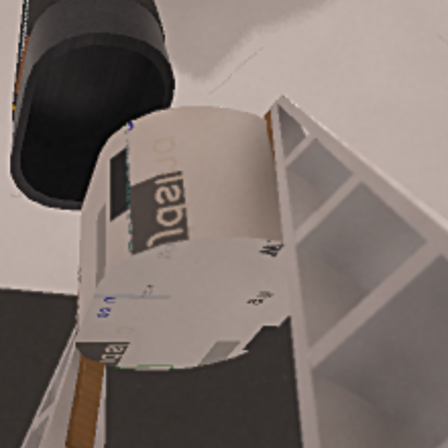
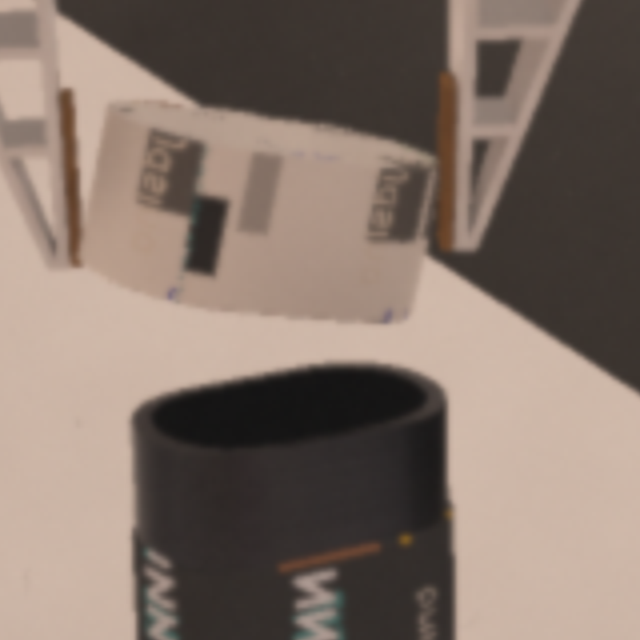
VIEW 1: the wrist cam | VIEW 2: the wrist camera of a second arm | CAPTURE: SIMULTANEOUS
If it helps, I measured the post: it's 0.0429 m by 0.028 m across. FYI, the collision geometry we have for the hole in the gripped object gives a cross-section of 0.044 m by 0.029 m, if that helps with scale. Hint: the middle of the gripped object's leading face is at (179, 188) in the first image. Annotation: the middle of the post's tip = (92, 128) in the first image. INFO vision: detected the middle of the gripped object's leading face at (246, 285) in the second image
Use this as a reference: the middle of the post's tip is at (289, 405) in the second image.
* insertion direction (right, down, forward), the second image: [0.04, 0.97, 0.23]
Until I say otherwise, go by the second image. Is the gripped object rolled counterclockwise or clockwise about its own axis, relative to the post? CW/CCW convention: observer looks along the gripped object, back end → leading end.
counterclockwise
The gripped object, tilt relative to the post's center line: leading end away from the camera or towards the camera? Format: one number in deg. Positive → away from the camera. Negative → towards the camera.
-5
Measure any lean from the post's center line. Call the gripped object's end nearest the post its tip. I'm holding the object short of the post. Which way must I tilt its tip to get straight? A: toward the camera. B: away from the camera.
B
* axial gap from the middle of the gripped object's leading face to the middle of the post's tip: 12.5 mm
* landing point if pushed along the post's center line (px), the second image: (250, 370)
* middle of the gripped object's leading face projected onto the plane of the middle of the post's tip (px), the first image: (168, 141)
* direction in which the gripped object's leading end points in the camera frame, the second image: [-0.20, 0.97, 0.14]
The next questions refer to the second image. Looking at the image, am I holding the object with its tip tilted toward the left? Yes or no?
Yes
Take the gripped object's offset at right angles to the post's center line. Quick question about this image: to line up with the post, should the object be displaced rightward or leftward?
It should be displaced rightward.
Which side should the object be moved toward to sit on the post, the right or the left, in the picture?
right
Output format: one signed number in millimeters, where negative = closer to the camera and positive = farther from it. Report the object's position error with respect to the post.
15.0
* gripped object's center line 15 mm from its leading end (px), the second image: (268, 180)
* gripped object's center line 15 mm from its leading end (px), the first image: (187, 271)
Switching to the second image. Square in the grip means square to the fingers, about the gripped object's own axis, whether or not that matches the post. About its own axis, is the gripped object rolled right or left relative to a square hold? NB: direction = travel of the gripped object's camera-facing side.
right
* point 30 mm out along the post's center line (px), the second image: (282, 187)
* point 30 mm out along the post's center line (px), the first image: (102, 262)
